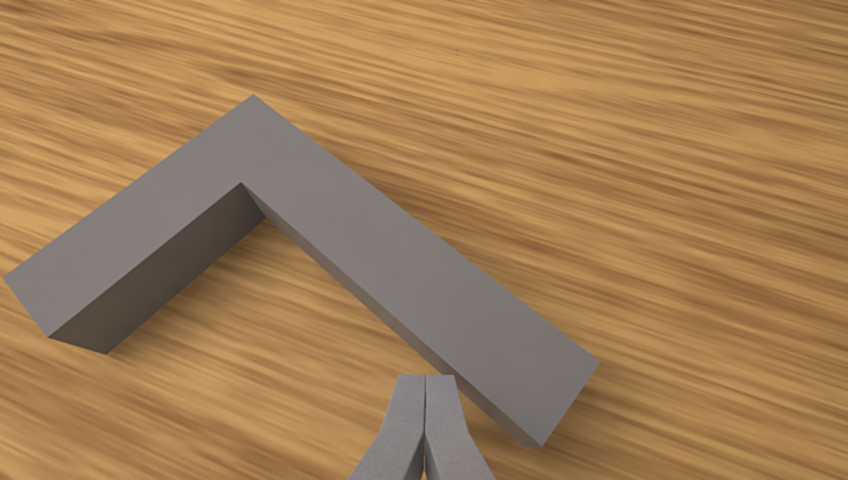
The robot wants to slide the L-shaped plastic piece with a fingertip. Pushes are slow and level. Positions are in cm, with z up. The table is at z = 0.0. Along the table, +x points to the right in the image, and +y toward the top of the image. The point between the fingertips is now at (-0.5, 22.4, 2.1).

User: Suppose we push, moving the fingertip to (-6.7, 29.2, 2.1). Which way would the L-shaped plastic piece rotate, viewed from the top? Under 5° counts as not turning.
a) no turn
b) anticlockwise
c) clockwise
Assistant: a

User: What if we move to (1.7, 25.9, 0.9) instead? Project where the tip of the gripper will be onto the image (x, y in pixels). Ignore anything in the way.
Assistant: (492, 283)

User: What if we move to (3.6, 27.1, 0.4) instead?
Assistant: (542, 256)
